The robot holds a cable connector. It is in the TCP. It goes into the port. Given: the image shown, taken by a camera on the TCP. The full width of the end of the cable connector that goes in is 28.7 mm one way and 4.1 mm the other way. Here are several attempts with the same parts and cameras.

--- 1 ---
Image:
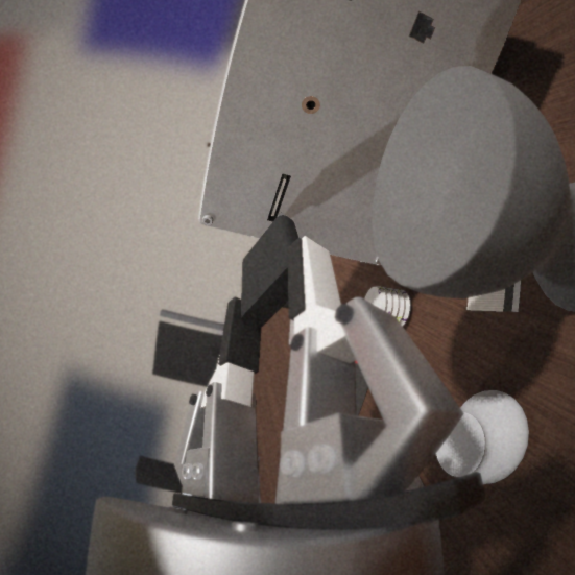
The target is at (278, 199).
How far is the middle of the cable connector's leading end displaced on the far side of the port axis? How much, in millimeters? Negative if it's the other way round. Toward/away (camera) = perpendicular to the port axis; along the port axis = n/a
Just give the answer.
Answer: 14
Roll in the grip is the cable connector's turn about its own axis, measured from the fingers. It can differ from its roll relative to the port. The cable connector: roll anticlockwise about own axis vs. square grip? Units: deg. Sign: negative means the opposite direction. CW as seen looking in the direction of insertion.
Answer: 0.2
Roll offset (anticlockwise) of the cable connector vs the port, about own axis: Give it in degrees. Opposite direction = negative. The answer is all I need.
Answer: -22.2
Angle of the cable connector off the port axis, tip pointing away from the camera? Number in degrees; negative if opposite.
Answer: 11.6
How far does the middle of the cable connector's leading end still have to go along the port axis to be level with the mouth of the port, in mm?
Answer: 12 mm

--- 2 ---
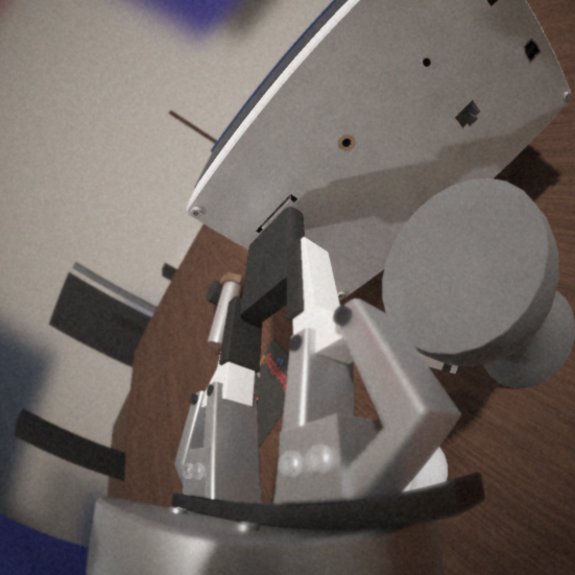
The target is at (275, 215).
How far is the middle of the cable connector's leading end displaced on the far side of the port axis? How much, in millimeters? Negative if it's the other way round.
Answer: 0
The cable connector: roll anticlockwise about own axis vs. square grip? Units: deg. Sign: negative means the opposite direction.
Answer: 0.0
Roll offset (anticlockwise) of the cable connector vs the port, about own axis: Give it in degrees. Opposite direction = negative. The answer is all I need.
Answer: 0.0
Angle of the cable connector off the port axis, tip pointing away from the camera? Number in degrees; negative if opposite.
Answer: 0.0
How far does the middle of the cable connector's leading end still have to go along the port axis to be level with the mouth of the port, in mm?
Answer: 5 mm

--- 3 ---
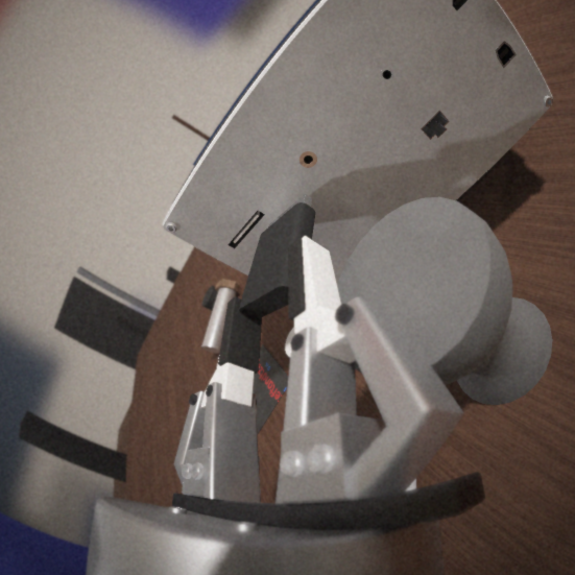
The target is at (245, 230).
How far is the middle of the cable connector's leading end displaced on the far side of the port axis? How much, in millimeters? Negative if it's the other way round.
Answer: -18
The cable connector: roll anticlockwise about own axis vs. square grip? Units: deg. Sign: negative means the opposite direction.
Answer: 0.6
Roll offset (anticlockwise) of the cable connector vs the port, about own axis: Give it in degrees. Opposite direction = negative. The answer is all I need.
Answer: -0.4
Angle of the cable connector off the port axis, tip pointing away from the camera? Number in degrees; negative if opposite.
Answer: -10.2
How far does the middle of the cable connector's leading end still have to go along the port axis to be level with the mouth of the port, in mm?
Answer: 5 mm

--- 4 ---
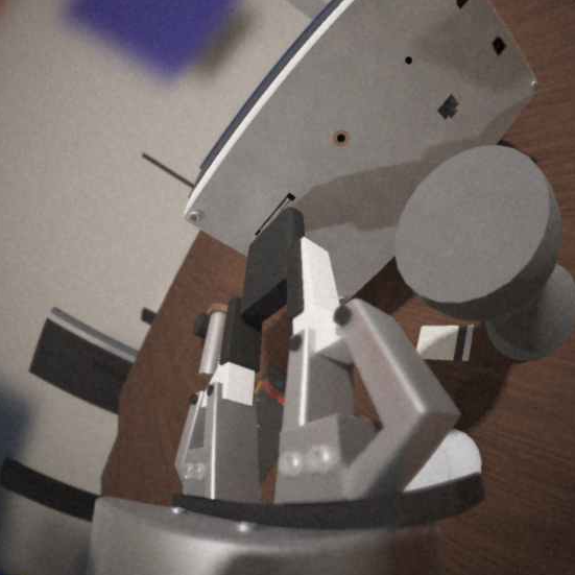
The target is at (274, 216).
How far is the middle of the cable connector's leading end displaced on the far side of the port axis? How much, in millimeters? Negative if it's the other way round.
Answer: 0
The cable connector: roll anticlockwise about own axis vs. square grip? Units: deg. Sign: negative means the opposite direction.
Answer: 0.0
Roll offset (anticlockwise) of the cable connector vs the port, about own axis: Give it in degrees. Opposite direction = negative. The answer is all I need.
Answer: 0.0
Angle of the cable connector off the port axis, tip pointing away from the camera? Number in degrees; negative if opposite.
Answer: -6.9
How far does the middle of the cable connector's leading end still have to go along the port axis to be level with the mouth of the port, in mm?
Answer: 5 mm

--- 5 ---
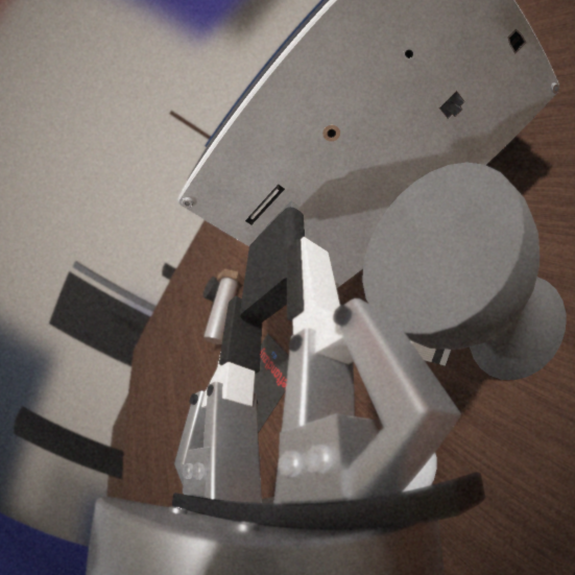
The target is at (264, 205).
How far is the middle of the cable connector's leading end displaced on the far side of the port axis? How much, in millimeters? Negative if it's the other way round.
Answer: 2
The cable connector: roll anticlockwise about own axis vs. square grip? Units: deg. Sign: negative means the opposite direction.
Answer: 0.0
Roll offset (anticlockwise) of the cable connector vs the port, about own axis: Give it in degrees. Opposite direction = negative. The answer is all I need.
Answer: 0.0
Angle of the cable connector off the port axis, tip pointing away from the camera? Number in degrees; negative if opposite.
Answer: 0.0
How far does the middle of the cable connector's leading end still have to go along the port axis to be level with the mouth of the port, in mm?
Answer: 11 mm

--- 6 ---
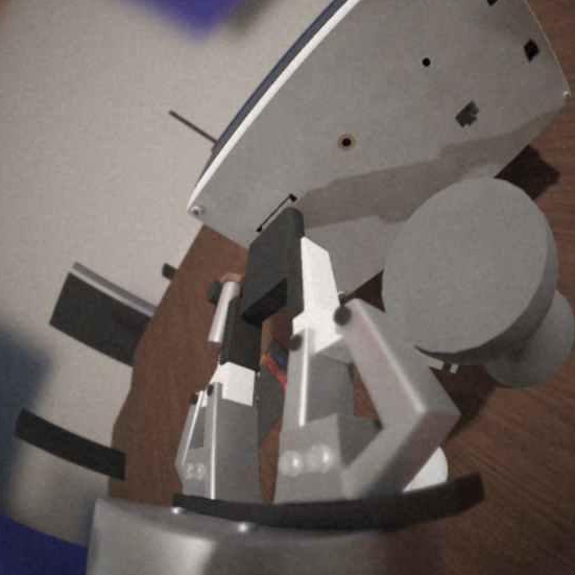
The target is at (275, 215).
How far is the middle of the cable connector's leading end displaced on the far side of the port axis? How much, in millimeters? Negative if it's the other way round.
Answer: 0
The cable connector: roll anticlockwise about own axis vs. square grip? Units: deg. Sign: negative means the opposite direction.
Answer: 0.0
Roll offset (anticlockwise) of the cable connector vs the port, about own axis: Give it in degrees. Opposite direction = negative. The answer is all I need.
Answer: 0.0
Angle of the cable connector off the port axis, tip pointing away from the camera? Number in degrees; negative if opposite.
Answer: 0.0
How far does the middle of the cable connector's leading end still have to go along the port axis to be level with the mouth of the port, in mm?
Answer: 5 mm

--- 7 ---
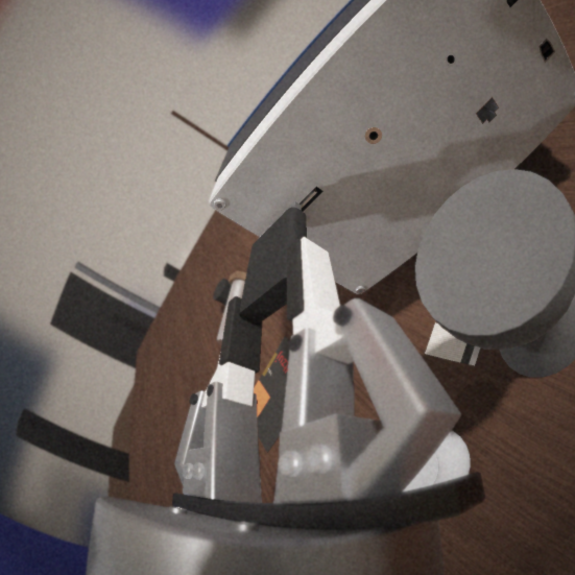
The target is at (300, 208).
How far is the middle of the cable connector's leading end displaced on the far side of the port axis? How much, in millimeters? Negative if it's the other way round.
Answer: 3
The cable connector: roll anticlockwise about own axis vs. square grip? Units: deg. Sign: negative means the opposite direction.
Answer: 0.0
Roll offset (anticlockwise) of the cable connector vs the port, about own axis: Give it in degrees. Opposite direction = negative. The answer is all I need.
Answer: 0.0
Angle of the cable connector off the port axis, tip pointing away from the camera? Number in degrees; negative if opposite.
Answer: 0.1
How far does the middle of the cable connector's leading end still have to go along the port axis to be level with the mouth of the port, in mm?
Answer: 7 mm

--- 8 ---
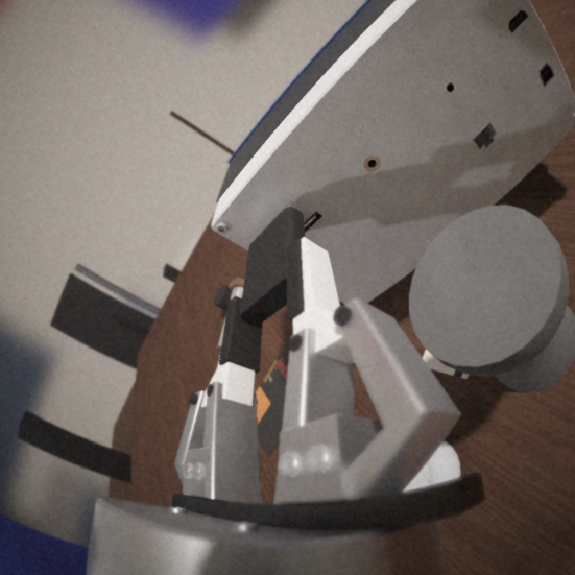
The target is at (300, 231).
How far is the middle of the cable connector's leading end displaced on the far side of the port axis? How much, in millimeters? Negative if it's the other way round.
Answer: -9
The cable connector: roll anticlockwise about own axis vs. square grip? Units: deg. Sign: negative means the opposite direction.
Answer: 0.0
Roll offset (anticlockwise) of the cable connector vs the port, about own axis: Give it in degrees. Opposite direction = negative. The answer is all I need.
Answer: 0.0
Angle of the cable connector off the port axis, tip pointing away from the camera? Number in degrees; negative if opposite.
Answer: 0.0
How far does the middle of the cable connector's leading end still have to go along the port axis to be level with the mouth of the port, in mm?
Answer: 4 mm
